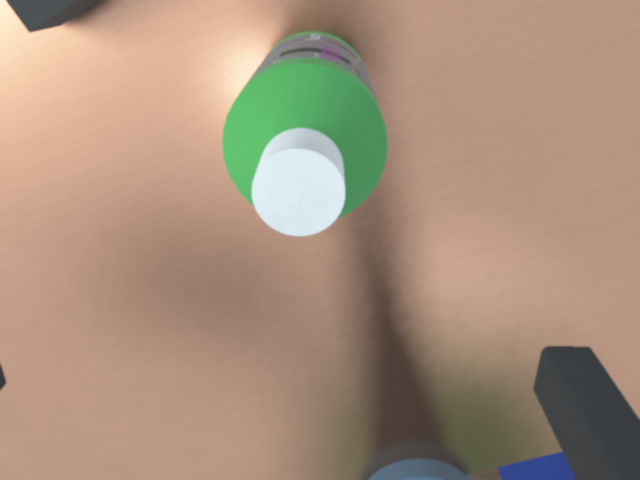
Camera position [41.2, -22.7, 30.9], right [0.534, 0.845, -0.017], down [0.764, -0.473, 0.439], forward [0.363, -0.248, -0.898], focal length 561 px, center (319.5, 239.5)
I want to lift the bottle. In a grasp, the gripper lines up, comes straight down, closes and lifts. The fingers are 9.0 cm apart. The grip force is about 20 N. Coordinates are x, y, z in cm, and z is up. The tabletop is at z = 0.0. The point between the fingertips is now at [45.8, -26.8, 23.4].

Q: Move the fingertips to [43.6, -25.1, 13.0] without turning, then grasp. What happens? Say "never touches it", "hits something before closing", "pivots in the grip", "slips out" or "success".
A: never touches it

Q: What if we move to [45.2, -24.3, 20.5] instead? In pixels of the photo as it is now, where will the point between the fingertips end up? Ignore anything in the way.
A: [367, 202]

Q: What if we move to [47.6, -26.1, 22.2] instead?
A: [354, 375]

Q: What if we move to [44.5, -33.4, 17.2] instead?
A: [74, 293]

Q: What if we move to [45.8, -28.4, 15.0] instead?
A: [252, 213]

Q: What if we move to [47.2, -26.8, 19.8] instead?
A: [318, 310]

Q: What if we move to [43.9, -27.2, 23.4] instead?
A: [180, 294]
